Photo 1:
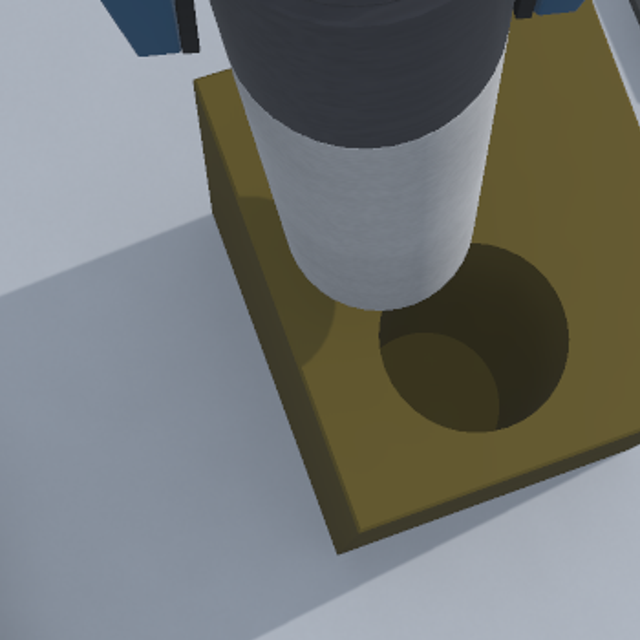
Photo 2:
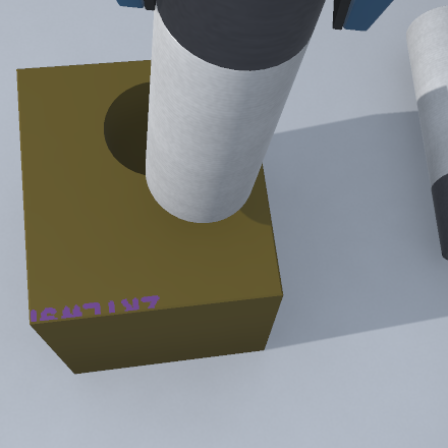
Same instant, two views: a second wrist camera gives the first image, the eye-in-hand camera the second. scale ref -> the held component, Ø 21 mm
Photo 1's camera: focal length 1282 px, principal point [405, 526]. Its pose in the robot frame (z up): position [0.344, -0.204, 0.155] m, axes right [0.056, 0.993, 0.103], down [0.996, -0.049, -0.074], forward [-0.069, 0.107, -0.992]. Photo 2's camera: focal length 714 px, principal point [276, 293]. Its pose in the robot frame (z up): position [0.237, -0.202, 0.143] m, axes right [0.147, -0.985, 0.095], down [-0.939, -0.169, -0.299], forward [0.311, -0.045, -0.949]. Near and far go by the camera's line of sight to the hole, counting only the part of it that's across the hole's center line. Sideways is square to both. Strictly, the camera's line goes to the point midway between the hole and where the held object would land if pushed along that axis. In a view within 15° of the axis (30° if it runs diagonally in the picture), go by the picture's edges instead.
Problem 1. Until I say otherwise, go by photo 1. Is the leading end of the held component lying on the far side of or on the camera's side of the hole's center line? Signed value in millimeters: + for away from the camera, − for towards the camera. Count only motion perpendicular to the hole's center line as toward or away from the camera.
+5.8
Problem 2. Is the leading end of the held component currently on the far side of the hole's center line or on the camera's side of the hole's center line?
far side
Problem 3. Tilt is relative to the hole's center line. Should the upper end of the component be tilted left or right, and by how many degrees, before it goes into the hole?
Right, 5 degrees
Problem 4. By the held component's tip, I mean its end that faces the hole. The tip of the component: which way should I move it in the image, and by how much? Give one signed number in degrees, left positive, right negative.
5°
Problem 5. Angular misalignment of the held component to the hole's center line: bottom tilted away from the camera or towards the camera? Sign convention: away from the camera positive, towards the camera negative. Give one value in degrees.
+3
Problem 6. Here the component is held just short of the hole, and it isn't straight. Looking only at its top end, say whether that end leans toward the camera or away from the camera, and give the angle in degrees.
Toward the camera, 3°
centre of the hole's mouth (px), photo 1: [474, 337]
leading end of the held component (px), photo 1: [379, 218]
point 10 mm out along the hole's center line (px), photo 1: [489, 317]
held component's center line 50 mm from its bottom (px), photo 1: [364, 8]
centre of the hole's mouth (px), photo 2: [158, 127]
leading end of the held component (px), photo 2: [200, 173]
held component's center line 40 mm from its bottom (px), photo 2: [227, 48]
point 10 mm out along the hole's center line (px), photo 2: [155, 101]
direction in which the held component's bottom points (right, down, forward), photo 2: [-0.20, 0.29, 0.94]
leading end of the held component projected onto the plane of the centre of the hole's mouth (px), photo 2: [200, 189]
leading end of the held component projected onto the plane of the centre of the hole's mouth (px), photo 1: [374, 237]
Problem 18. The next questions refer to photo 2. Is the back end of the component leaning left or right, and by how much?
Right, 6°
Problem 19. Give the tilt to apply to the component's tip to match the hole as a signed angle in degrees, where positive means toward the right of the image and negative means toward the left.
+6°
